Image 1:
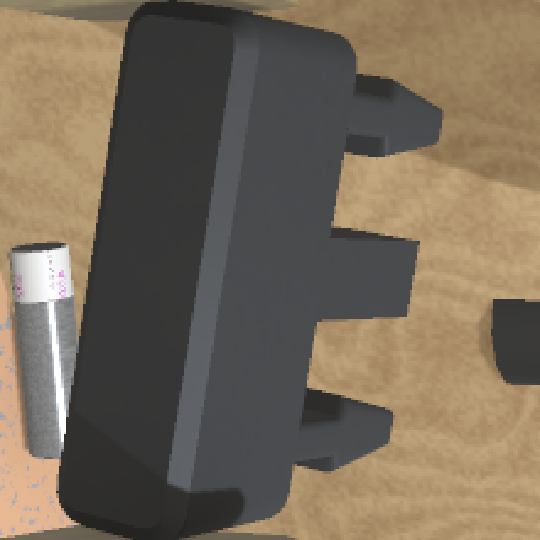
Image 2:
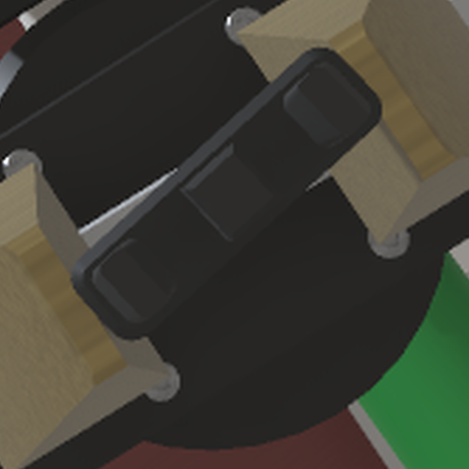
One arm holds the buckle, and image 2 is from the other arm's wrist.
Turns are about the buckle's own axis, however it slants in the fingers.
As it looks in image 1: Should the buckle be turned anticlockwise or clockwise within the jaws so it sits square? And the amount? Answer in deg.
10.0 degrees anticlockwise
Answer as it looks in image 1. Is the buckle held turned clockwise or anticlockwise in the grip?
Clockwise
